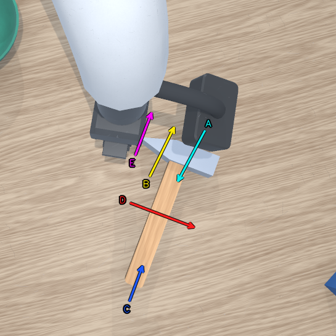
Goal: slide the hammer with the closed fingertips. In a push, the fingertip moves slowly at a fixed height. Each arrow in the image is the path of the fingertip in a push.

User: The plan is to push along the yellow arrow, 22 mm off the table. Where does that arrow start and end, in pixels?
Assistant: From (149, 176) to (173, 127)

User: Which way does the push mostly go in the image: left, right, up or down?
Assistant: up

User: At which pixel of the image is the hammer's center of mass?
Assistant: (181, 162)

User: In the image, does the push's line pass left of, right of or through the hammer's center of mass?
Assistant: Left of it

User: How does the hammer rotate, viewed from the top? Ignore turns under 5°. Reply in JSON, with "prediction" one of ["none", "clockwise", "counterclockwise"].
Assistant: {"prediction": "clockwise"}
